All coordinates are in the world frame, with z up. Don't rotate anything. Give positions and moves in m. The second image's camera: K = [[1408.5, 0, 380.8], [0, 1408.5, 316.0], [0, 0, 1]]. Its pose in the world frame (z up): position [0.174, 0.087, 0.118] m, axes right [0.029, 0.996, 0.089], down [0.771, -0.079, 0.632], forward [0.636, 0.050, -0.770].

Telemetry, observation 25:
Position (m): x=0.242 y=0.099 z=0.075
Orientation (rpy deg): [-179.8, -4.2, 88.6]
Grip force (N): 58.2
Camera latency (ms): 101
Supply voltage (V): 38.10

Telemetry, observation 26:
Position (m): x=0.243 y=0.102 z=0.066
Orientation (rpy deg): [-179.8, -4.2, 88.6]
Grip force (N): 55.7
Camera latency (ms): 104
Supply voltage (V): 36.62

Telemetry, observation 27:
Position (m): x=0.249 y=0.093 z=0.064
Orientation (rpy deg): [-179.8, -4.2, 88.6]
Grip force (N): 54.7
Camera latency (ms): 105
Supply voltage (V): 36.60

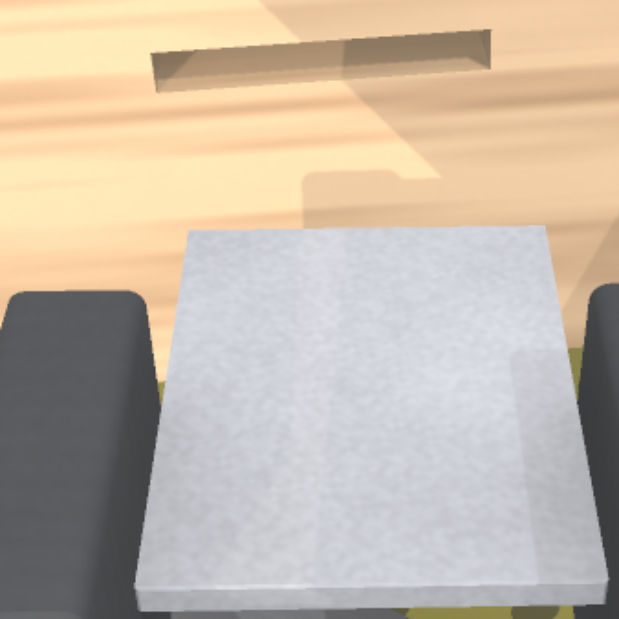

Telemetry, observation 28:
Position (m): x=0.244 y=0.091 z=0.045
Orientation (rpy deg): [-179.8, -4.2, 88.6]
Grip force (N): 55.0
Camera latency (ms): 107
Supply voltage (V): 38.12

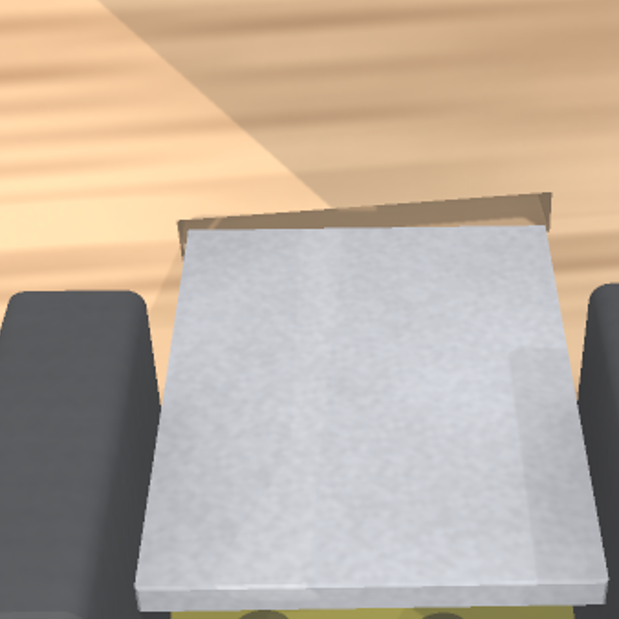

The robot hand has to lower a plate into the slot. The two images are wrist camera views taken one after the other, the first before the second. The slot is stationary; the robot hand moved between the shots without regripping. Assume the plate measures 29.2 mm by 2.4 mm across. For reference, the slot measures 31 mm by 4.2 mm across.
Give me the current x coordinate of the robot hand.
0.244 m
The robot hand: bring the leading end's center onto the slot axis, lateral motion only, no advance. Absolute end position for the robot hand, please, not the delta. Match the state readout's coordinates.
x=0.244 y=0.091 z=0.045
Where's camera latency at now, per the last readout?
107 ms
